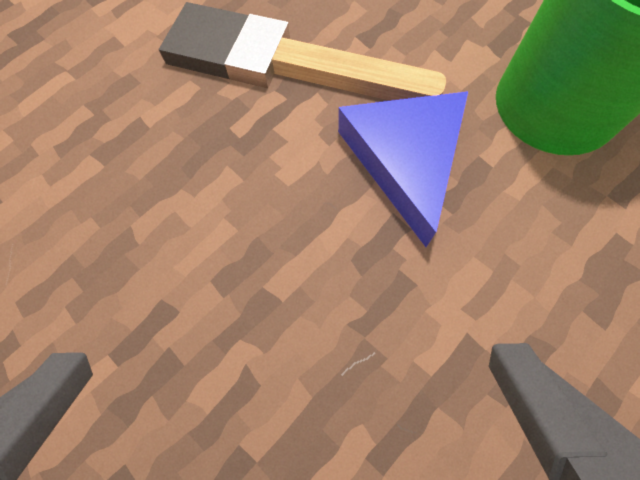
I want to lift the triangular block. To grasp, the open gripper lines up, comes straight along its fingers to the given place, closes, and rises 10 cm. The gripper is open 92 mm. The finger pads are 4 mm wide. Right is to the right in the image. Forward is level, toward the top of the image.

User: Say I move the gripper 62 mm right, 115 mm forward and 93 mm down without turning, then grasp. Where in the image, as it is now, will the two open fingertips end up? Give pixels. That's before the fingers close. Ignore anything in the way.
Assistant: (340, 152) and (510, 147)

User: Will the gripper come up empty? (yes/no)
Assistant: no
